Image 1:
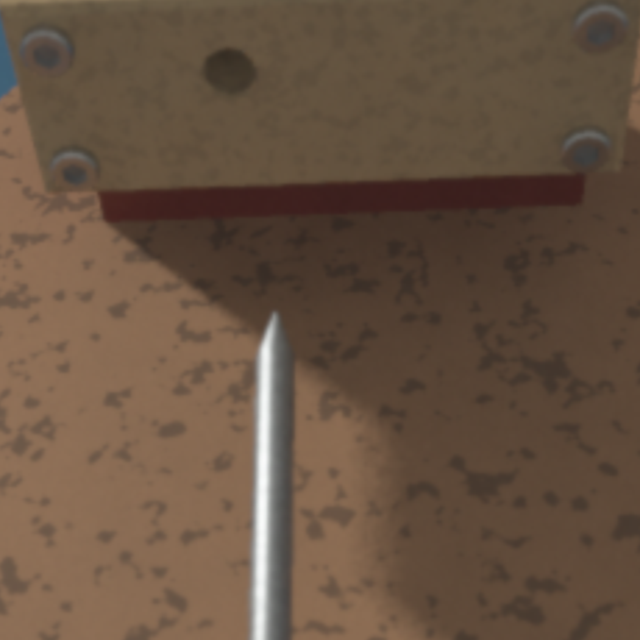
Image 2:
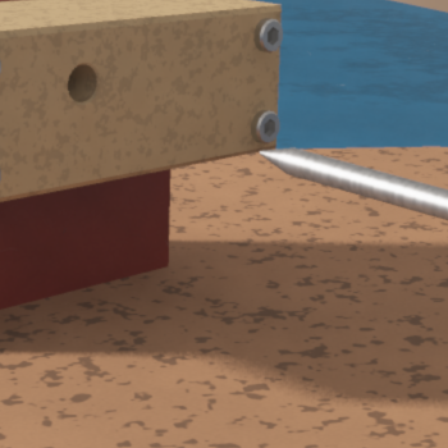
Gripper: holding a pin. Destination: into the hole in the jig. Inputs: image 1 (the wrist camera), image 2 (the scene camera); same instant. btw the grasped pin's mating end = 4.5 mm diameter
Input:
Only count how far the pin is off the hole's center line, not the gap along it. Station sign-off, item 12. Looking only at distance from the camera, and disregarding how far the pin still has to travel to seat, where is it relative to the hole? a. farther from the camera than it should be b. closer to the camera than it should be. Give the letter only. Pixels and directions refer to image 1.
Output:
a

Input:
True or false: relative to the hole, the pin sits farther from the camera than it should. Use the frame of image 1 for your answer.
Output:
True

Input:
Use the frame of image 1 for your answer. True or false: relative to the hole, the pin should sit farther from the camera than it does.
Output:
False

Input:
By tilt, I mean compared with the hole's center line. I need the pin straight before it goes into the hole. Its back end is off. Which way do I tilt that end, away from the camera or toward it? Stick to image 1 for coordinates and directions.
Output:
Toward the camera.

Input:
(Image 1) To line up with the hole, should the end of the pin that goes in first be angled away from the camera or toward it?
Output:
away

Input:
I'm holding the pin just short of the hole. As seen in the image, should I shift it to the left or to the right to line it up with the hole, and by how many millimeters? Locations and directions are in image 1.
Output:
To the left, 7 mm

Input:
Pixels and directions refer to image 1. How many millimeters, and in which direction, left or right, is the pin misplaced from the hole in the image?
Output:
7 mm, right
